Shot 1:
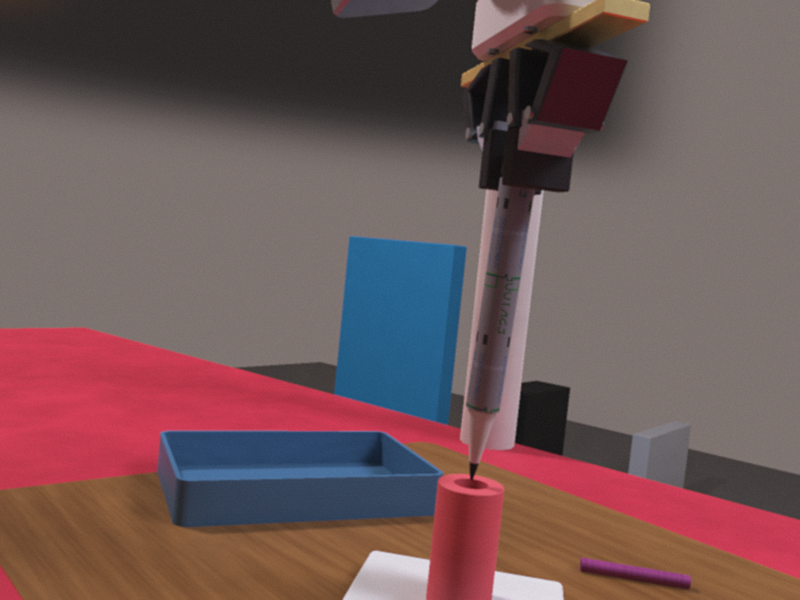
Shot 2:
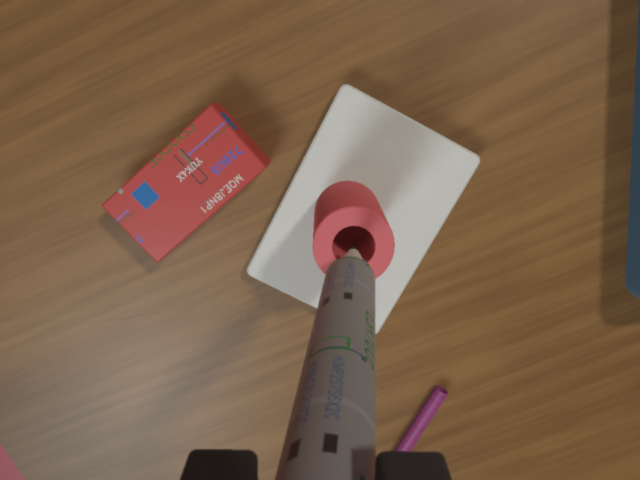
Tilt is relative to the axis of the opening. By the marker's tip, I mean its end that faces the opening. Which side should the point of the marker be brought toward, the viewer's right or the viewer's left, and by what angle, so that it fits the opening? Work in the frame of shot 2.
The viewer's left, 5°
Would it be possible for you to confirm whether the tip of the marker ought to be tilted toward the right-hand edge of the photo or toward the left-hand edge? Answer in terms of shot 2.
It ought to be tilted toward the left-hand edge.
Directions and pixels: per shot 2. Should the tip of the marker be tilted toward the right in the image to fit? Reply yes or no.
no
